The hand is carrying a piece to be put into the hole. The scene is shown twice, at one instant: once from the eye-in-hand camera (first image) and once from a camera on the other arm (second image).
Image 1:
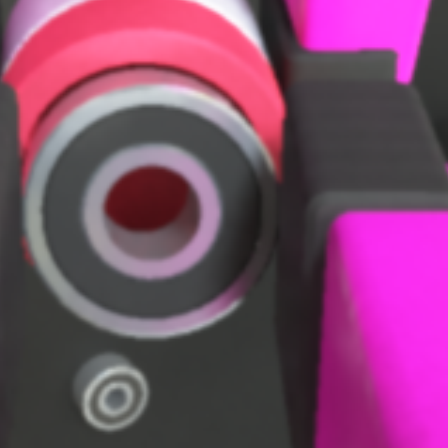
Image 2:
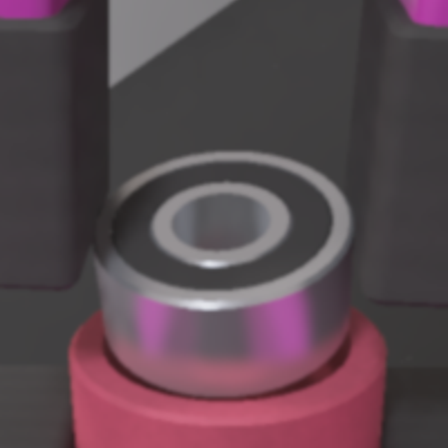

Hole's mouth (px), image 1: [141, 174]
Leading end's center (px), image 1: [142, 188]
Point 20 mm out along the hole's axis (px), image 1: [155, 315]
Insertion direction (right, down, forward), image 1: [0.06, -0.40, 0.92]
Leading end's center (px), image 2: [225, 311]
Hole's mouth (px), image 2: [225, 340]
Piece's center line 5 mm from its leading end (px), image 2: [222, 256]
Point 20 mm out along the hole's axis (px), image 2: [224, 67]
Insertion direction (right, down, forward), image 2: [0.06, 0.87, 0.48]
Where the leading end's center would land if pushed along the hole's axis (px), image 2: [225, 340]
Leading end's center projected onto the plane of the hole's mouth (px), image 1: [141, 174]
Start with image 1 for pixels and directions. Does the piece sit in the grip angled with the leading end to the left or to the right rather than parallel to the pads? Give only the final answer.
Left
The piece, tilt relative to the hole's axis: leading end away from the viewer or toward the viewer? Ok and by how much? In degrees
14 deg away
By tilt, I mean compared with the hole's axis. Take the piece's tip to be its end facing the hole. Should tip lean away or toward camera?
toward
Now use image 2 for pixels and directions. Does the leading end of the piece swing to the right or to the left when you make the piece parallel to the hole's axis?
Left
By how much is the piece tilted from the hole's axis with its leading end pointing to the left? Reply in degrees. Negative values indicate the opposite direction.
-2
